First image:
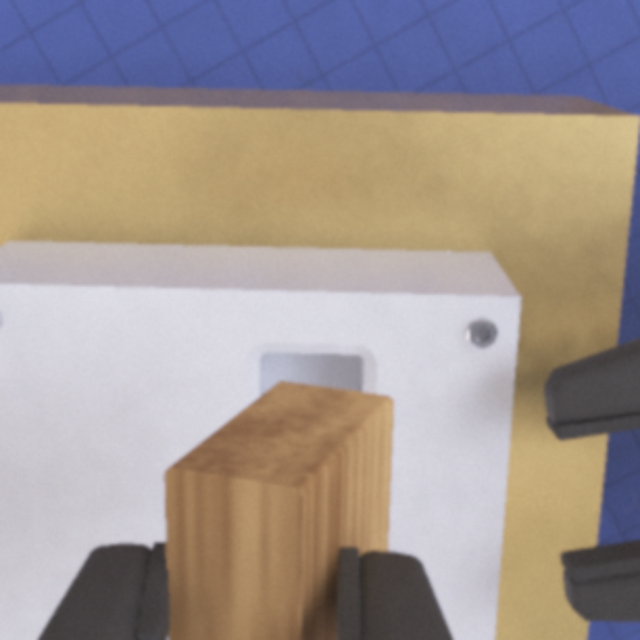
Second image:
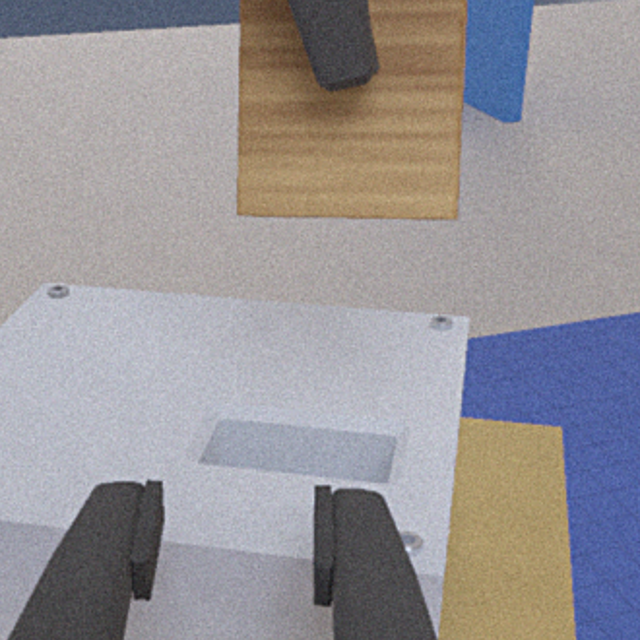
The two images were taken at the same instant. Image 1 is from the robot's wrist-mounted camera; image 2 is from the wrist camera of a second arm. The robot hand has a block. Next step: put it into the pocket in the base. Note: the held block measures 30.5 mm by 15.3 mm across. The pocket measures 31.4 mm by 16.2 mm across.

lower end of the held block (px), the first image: (331, 503)
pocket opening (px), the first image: (309, 453)
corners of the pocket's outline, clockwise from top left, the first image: (259, 355), (364, 357), (357, 547), (256, 544)
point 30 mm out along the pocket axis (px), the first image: (306, 526)
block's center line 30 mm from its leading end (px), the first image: (233, 611)
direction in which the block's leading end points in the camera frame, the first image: [0.38, -0.33, 0.87]
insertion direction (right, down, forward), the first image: [0.03, -0.31, 0.95]
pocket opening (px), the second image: (299, 440)
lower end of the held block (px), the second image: (349, 217)
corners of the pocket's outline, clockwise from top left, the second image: (219, 408), (398, 426), (388, 477), (195, 456)
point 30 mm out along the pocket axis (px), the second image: (301, 273)
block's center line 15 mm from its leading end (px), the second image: (353, 111)
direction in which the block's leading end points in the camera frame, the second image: [-0.02, 0.99, 0.14]
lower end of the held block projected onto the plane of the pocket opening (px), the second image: (341, 455)
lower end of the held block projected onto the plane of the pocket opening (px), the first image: (331, 408)

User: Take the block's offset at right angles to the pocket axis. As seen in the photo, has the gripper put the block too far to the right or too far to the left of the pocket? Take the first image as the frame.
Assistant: It has put it too far to the right.

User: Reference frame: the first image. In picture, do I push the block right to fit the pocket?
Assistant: No

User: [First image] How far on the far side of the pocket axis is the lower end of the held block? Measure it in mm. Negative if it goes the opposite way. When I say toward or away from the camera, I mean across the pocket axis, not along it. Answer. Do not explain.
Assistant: -8

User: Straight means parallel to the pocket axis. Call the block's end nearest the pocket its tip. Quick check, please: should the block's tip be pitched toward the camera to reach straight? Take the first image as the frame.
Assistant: No

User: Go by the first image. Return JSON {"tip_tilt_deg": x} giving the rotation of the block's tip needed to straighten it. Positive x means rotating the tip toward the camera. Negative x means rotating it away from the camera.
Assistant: {"tip_tilt_deg": -3}

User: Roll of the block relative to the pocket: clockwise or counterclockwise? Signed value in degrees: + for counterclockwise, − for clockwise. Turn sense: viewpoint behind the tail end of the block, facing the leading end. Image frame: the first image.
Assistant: 0

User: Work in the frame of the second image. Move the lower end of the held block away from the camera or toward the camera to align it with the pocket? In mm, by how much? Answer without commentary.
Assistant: away, 4 mm
